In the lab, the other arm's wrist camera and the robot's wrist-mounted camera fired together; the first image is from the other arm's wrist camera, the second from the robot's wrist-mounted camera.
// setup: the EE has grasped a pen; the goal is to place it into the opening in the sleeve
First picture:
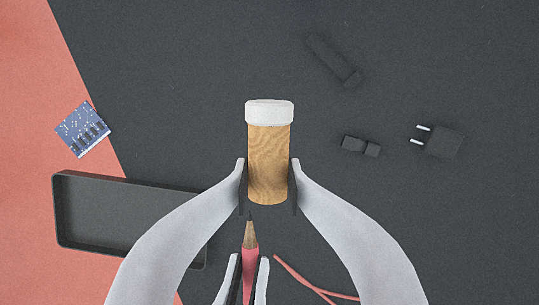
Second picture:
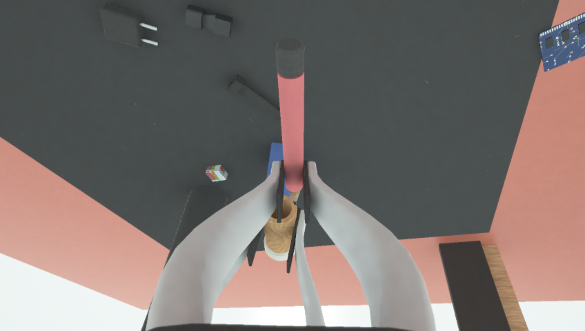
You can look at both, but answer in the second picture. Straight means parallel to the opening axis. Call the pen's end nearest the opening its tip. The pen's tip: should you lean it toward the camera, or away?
toward

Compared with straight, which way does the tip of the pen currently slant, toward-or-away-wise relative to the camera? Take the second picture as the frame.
Away from the camera
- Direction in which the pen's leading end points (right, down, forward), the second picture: [0.02, 0.62, 0.79]
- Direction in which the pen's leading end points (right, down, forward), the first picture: [0.00, -0.98, -0.22]

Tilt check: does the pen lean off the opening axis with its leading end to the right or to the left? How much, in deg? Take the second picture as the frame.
Right, 1.8 degrees

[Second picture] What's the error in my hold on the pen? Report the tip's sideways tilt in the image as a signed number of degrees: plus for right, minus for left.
1.8°
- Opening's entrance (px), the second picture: (279,208)
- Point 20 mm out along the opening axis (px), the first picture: (266,226)
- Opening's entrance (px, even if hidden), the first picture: (267,196)
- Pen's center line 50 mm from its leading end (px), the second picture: (293,152)

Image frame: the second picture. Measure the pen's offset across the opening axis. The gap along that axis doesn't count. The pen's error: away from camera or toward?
Toward the camera.

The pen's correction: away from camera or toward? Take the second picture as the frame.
Away from the camera.
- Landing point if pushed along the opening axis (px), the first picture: (249,196)
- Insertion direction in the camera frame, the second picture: [-0.01, 0.65, 0.76]
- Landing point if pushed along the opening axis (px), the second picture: (294,212)
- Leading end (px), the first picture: (249,211)
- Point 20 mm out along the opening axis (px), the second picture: (278,190)
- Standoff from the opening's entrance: 10 mm
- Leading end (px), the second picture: (295,204)
